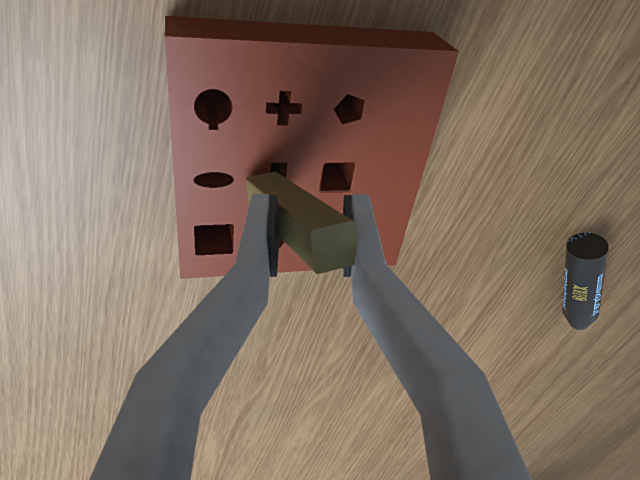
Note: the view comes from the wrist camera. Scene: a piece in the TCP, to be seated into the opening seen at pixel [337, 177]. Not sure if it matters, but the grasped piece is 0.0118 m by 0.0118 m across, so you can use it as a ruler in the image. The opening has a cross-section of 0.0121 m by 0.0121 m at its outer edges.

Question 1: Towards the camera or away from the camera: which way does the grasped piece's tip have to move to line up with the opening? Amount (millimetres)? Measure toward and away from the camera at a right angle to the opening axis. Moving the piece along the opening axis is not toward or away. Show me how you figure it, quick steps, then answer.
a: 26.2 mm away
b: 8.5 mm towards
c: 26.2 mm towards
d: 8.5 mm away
Tip at [263, 190], opening at [337, 177]
Gap along the axis ≈ 2.9 mm
Pushed straight in, it lands at [262, 185]
Its miss has a component of 19.2 px towards the camera
Scale that way ≈ 2.26 px/mm
Offset = 19.2 / 2.26 = 8.5 mm
=> d
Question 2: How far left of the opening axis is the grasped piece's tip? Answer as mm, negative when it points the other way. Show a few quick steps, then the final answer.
Tip at [263, 190], opening at [337, 177]
Gap along the axis ≈ 2.9 mm
Pushed straight in, it lands at [262, 185]
Its miss has a component of 73.4 px left
Scale that way ≈ 2.73 px/mm
Offset = 73.4 / 2.73 = 26.9 mm
=> 26.9
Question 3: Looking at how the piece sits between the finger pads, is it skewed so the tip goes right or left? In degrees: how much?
21° left
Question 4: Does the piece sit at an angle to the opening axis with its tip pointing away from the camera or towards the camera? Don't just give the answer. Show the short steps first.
Tip at [263, 190]
50 mm back along its center line: [315, 232]
If it were straight, that would be at [289, 288]
The difference has a component of 35.1 px towards the camera
At about 2.67 px/mm, that's 35.1 / 2.67 = 13.1 mm
Its back end leans asin(13.1 / 50) = 15° that way, so its tip points away from the camera
=> Away
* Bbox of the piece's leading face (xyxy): [245, 171, 281, 209]
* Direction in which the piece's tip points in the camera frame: [-0.36, -0.31, 0.88]
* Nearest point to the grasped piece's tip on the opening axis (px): [340, 182]
